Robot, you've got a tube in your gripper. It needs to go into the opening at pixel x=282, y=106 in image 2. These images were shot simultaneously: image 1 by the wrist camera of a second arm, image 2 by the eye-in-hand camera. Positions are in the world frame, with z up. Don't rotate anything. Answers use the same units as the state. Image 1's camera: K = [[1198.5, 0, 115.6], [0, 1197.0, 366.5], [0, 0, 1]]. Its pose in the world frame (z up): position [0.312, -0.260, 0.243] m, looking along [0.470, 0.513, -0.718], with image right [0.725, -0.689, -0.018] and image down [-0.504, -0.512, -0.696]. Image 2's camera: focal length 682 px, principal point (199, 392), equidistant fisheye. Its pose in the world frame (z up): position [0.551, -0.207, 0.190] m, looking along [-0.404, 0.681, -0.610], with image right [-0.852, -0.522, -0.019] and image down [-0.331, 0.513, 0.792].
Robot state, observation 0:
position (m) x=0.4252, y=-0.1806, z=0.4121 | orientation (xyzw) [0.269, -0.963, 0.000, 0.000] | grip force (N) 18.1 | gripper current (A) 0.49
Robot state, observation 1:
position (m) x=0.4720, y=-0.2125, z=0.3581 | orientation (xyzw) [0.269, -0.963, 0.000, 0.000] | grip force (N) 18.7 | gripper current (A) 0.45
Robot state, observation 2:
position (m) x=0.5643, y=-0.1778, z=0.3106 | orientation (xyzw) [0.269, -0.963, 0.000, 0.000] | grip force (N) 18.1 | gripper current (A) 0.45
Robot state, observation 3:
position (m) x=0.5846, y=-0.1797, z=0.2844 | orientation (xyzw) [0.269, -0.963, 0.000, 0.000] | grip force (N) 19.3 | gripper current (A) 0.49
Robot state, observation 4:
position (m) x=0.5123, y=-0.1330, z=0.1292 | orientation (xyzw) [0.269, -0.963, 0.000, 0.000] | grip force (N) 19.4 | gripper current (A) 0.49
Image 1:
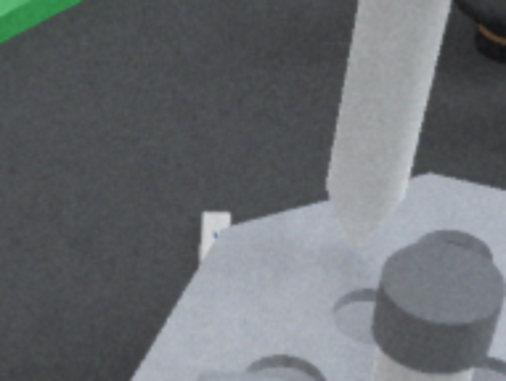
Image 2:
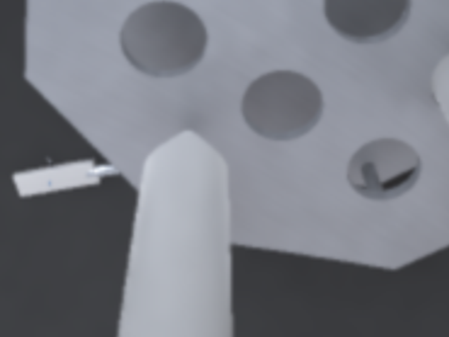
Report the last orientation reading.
[0.269, -0.963, 0.000, 0.000]

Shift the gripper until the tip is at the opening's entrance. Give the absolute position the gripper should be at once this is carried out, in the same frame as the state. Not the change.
x=0.4974, y=-0.1511, z=0.1256

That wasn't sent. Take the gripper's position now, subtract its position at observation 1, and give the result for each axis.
x=0.0403, y=0.0795, z=-0.2289
